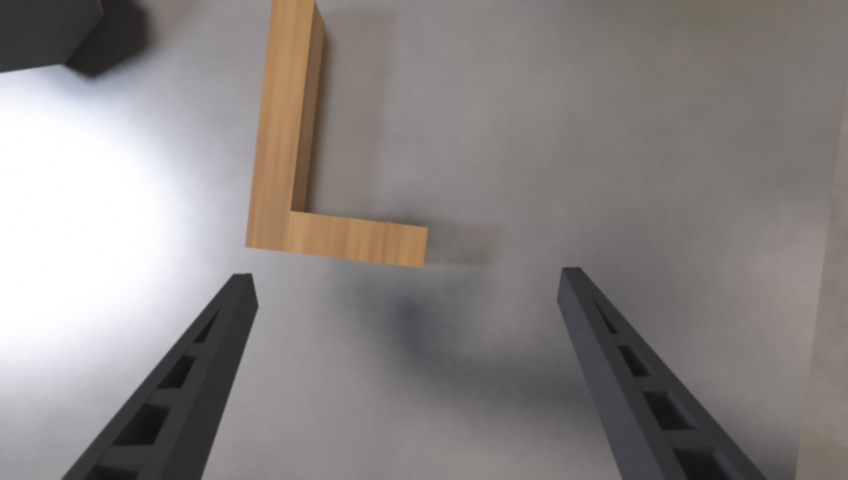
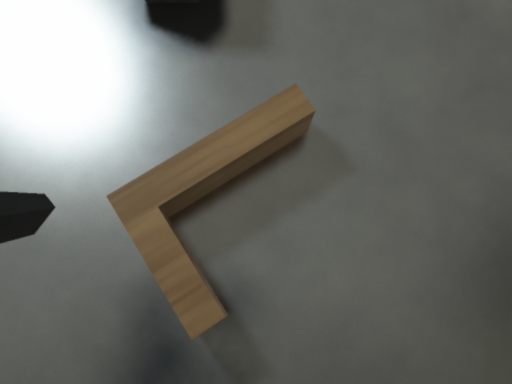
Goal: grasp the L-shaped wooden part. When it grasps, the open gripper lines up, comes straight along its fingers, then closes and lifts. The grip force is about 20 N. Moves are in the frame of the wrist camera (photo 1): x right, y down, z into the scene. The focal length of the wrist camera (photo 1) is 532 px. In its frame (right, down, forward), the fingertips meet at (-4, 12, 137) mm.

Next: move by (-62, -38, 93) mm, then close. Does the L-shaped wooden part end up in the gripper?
Yes

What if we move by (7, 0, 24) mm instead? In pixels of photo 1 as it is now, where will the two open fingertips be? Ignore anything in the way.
(302, 282) and (560, 277)

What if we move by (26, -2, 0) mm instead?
(357, 282) and (659, 276)

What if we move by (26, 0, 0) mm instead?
(357, 290) and (659, 284)
